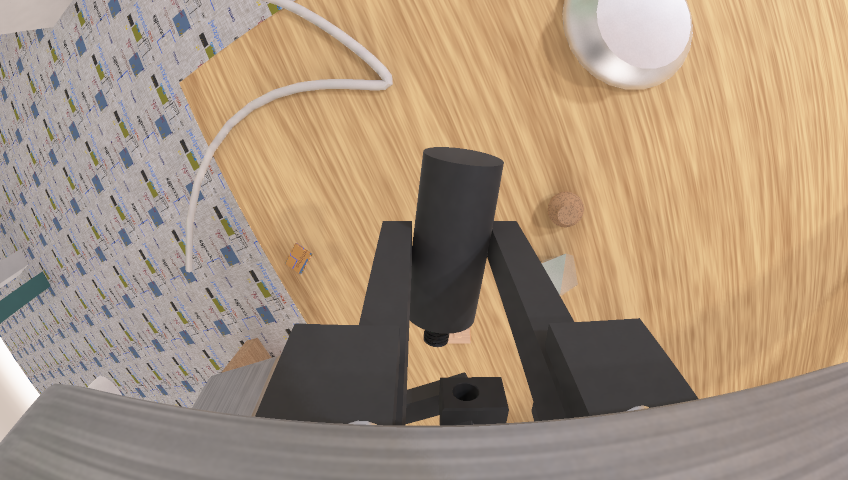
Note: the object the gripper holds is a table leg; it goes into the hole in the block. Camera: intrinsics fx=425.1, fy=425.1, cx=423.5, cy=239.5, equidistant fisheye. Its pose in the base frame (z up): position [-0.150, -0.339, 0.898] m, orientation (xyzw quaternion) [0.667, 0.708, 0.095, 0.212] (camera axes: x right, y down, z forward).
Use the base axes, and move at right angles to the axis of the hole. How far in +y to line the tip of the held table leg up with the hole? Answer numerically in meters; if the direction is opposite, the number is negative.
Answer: +0.0137

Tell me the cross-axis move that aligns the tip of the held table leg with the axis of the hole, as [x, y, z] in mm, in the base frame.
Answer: [0.1, 13.7, -1.3]

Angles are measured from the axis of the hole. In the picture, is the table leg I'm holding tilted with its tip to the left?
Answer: Yes
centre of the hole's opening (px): (465,391)
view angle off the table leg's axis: 53.9°

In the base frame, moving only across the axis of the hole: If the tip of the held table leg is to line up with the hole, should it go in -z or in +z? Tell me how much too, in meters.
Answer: -z, 0.0013 m

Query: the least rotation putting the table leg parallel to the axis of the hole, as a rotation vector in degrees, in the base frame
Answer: [0, 1, 5]
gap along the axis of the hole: 0.0261 m
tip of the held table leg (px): (435,340)

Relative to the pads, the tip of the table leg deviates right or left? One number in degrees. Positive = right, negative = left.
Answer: -6.3
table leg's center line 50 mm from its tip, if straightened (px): (441,216)

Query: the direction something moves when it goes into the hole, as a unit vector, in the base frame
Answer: [1.00, 0.00, 0.04]
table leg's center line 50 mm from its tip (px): (454,217)
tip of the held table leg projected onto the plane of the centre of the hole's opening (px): (432,389)
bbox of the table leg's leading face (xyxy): [423, 332, 447, 347]
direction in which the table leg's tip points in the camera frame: [-0.11, 0.91, 0.39]
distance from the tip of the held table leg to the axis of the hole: 0.0137 m
